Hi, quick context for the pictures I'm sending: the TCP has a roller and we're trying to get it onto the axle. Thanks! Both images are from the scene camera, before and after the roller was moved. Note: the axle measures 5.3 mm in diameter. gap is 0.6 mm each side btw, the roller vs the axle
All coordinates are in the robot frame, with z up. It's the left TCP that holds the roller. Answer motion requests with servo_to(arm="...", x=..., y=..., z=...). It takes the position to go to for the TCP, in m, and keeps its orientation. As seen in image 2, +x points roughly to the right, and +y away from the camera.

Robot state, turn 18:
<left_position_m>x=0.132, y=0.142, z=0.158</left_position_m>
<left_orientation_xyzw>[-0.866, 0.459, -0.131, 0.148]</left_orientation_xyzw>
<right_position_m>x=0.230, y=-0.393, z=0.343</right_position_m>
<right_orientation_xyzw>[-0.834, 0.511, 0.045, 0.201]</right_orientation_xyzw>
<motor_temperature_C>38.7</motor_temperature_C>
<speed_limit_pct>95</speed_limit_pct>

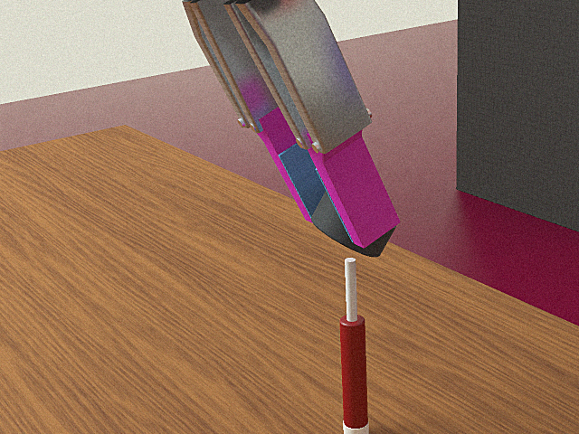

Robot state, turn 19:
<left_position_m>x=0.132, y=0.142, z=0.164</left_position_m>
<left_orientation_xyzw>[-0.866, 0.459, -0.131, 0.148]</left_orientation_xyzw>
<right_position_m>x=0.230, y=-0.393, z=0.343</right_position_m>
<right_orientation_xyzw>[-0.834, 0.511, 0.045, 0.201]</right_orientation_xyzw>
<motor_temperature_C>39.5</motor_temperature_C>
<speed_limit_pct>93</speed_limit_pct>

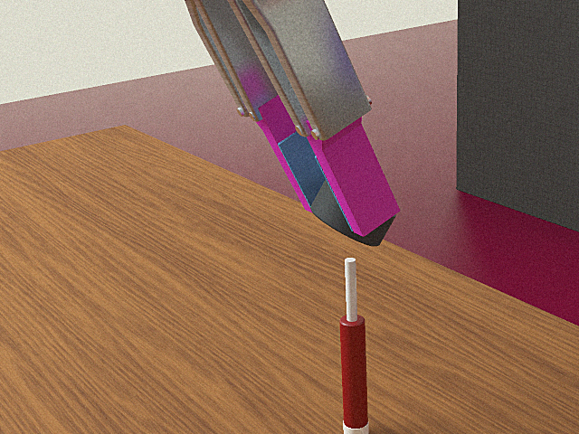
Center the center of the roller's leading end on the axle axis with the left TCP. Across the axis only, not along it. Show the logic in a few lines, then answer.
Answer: Now at x=0.132, y=0.142, z=0.164
Move by x=0.002, y=-0.002, z=0.000
x: 0.132 + 0.002 = 0.134
y: 0.142 - 0.002 = 0.140
z: 0.164 + 0.000 = 0.164
So: servo_to(arm="left", x=0.134, y=0.140, z=0.164)

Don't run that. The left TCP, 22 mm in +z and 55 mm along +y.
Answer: servo_to(arm="left", x=0.132, y=0.197, z=0.186)
